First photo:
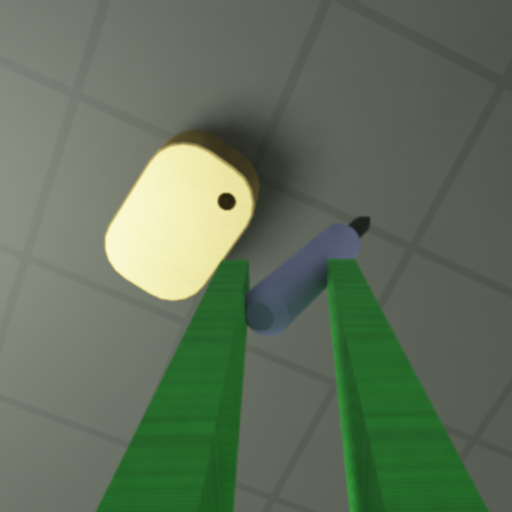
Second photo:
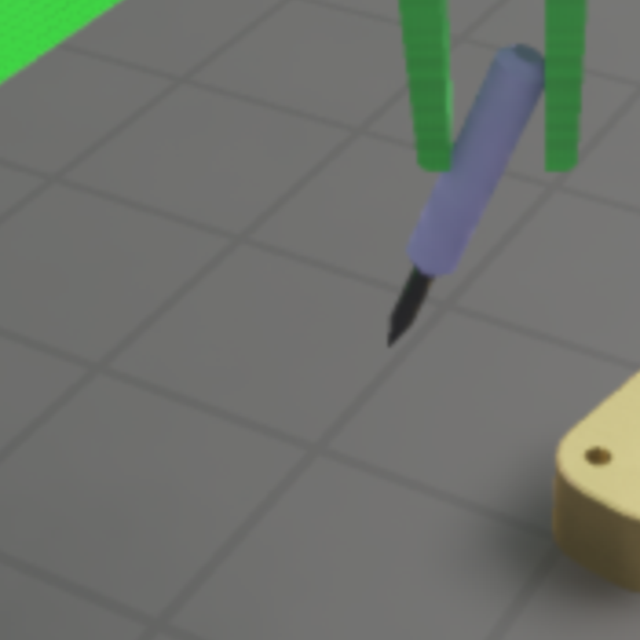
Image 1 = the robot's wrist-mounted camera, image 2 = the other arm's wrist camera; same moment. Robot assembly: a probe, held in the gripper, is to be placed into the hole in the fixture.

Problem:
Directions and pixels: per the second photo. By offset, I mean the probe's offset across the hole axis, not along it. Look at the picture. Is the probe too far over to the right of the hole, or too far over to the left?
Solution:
left
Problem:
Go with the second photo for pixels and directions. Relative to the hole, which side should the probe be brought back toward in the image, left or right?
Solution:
Right
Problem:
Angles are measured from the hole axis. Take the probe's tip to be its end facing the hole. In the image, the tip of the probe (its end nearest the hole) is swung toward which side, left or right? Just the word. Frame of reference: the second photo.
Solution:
left
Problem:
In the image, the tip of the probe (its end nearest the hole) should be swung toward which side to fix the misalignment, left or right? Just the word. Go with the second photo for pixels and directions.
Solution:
right
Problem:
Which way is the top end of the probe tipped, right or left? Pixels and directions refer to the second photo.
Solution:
It's tipped right.
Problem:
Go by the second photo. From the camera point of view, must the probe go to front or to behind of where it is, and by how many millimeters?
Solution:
To behind, 3.0 mm
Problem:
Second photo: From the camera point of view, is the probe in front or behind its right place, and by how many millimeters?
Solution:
In front, 3.0 mm
